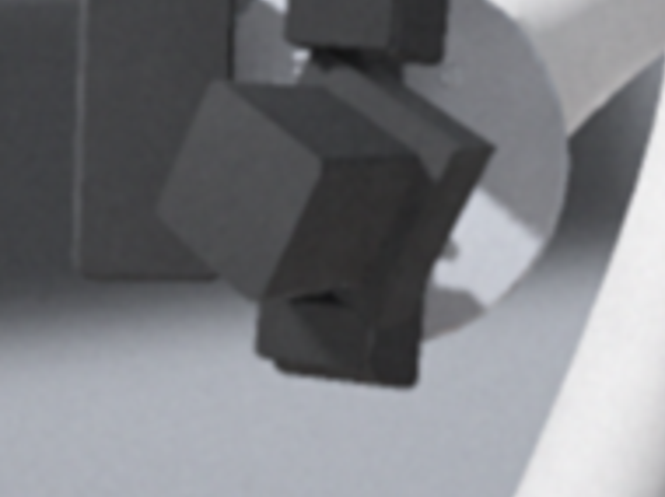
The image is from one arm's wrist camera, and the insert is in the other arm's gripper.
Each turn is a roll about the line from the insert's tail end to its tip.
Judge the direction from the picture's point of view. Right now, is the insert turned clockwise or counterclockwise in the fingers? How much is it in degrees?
clockwise, 25.7°
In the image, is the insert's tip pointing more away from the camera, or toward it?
toward
